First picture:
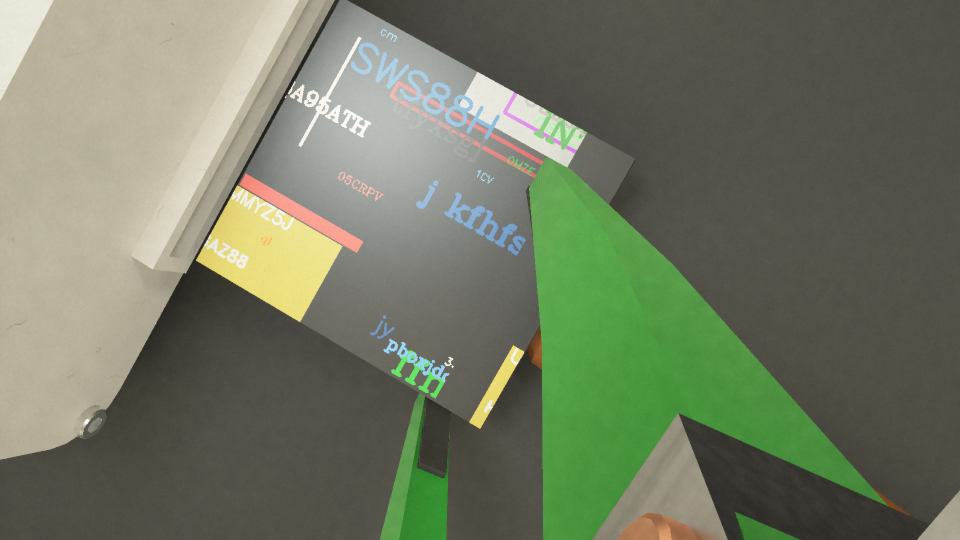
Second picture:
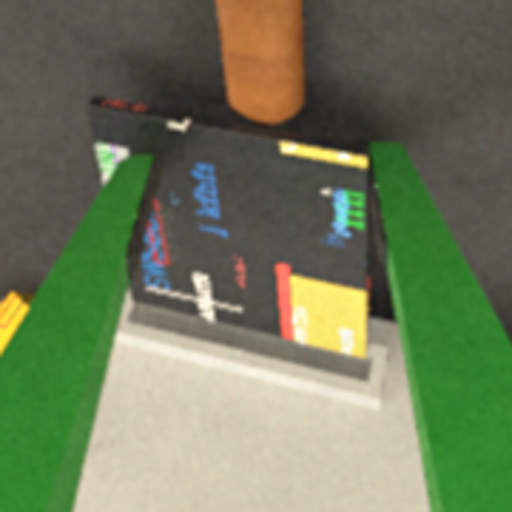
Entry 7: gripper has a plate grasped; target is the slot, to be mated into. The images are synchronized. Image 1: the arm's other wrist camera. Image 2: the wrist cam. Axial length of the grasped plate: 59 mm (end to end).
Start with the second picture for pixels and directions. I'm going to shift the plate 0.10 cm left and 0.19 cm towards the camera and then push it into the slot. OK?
No. Tilt the plate's tail end 4° left and 5° towards the camera, pivoting on its leading end. Then make that move, and slide it straight in.
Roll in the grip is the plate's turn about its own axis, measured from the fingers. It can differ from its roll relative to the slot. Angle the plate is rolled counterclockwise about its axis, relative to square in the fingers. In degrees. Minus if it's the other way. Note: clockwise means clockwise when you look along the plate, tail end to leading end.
-18
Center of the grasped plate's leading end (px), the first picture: (270,130)
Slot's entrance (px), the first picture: (251,121)
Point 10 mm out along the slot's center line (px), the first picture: (296,147)
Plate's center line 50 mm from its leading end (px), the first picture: (510,268)
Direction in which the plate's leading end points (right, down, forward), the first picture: [-0.86, -0.50, 0.09]
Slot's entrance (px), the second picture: (246,339)
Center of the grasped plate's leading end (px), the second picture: (247,322)
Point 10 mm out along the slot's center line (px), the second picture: (240,316)
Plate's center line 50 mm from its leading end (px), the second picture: (227,161)
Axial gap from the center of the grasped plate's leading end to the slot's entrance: 0.29 cm
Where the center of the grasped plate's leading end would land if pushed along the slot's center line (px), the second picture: (248,329)
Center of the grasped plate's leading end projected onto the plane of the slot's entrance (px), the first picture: (257,123)
